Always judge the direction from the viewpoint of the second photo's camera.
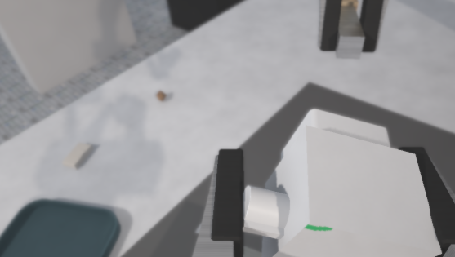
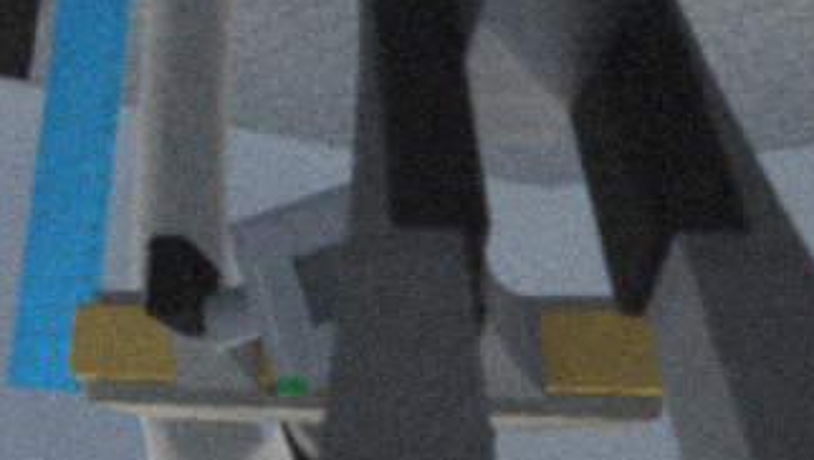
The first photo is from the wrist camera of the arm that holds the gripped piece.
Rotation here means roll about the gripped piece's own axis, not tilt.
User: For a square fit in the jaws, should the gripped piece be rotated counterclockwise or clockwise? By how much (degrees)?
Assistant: 18° clockwise
